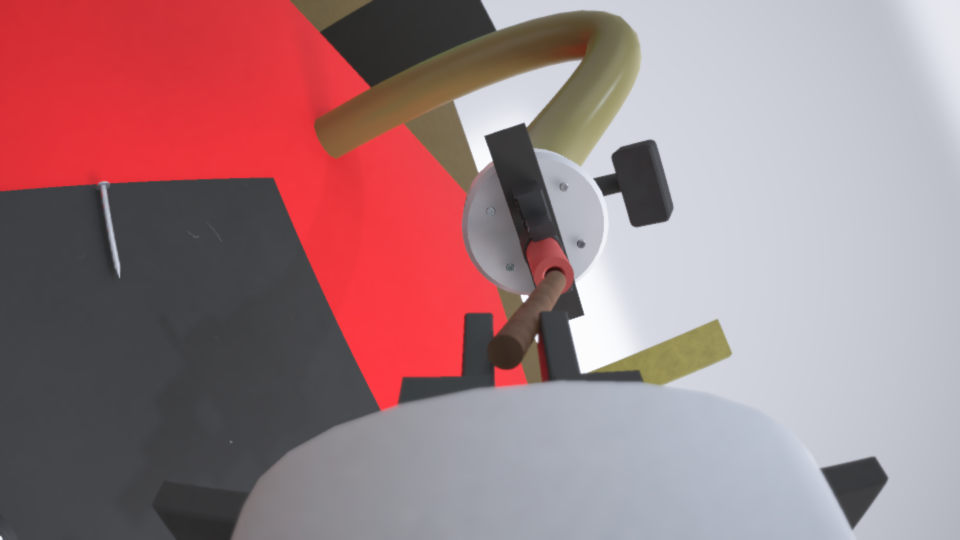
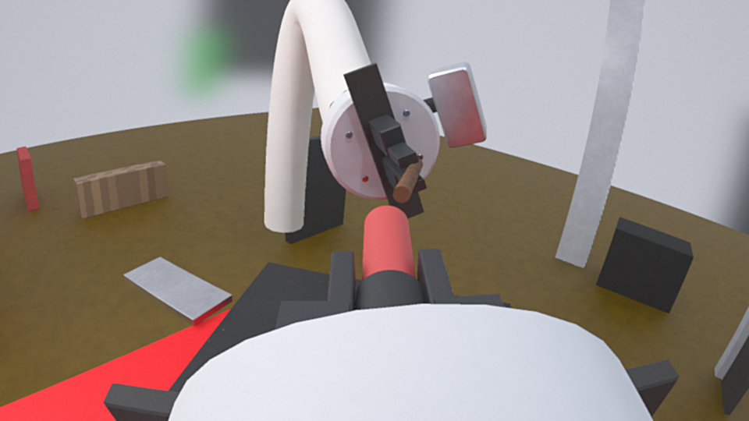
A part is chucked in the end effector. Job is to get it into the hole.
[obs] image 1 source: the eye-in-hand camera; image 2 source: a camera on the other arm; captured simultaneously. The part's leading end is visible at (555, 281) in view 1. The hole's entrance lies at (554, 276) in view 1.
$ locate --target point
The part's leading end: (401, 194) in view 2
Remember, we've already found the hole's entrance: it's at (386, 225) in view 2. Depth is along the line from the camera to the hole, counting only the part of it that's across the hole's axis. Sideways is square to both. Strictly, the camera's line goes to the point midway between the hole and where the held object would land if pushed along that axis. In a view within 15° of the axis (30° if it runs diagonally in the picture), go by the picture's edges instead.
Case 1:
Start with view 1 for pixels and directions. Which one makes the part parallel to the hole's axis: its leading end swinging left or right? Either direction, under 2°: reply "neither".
left
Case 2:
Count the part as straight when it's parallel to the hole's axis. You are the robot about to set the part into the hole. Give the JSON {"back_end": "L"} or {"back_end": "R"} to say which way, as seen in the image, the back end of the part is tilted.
{"back_end": "L"}
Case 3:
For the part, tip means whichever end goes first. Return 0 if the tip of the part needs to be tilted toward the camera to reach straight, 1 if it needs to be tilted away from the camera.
0
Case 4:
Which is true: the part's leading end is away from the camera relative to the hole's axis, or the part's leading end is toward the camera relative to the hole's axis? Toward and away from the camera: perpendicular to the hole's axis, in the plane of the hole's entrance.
toward
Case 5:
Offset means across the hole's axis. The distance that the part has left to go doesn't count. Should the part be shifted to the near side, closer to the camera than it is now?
No
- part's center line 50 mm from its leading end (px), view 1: (529, 318)
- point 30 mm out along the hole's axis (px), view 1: (565, 301)
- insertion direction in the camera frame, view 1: [0.01, -0.27, 0.96]
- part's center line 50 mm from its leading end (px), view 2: (412, 172)
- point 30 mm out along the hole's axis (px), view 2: (384, 189)
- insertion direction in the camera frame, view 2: [0.00, 0.47, -0.88]
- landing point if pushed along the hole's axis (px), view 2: (405, 227)
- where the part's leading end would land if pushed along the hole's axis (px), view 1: (546, 260)
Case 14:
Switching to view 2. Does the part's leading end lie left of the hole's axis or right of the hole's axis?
right
